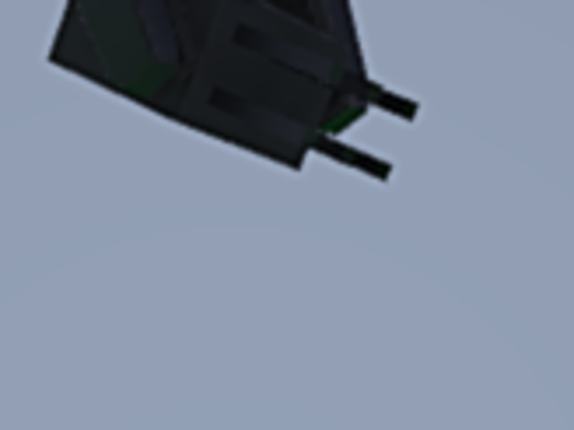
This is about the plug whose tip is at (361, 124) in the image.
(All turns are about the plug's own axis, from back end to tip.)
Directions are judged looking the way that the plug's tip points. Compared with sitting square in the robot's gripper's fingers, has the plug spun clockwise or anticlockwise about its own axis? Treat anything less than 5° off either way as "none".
Anticlockwise
